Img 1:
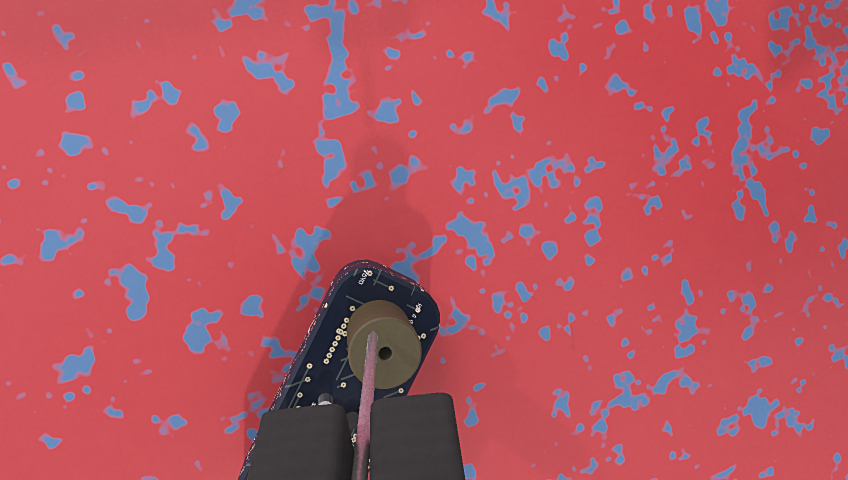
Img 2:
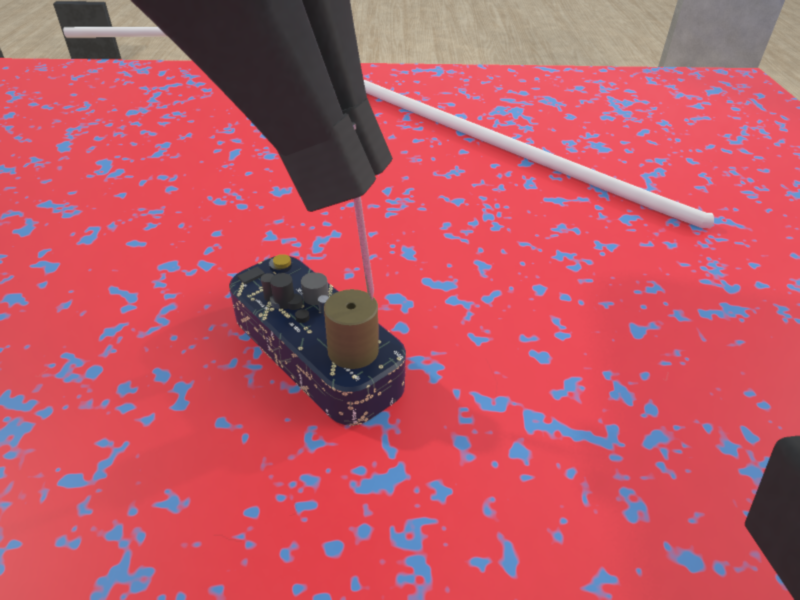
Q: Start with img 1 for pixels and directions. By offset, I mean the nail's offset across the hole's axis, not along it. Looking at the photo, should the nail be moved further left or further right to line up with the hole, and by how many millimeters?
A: Further right, 1.0 mm
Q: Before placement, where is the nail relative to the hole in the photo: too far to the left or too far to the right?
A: It's too far to the left.
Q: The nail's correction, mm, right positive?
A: 1.0 mm
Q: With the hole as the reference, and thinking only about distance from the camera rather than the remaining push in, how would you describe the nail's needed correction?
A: Further from the camera
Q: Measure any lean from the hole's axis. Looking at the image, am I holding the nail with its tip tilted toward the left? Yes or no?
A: No
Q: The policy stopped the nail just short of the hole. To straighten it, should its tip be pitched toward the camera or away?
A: Its tip should be pitched away from the camera.
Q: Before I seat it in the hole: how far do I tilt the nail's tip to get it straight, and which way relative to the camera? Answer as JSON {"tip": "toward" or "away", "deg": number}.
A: {"tip": "away", "deg": 7.7}
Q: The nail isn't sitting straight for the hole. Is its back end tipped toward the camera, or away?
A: Away
